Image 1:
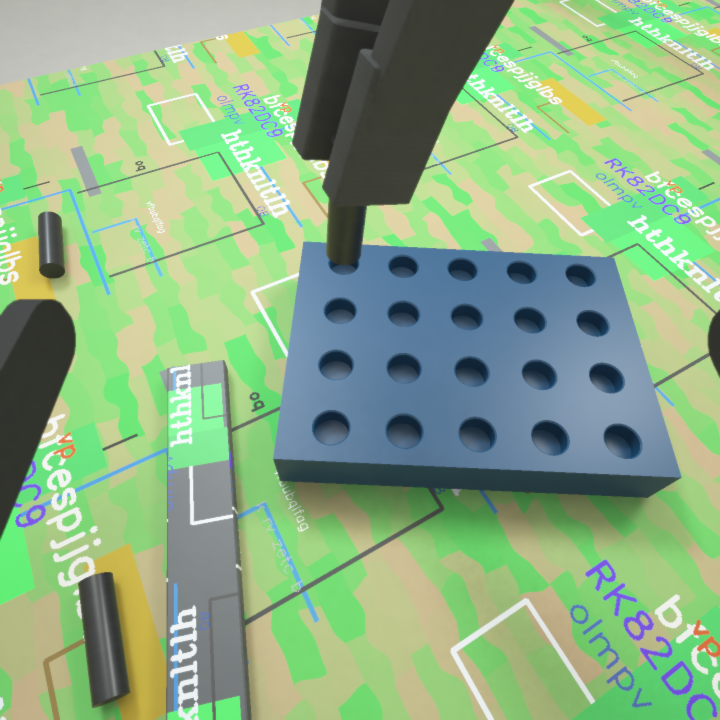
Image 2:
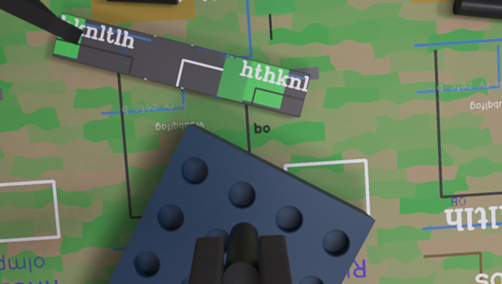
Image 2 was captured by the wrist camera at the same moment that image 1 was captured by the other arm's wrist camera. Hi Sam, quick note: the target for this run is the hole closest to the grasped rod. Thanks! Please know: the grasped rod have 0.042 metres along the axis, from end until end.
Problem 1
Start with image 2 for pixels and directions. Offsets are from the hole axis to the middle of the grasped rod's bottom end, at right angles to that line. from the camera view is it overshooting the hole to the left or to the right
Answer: to the right
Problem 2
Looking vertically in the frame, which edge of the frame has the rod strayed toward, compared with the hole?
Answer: The bottom edge
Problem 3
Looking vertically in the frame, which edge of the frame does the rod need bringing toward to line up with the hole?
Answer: The top edge
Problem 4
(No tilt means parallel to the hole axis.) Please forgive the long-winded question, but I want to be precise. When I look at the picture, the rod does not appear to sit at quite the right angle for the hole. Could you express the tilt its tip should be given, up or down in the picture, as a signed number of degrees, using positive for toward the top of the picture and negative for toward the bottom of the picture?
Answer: -4°
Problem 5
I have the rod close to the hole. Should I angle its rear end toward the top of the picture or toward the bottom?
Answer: Top
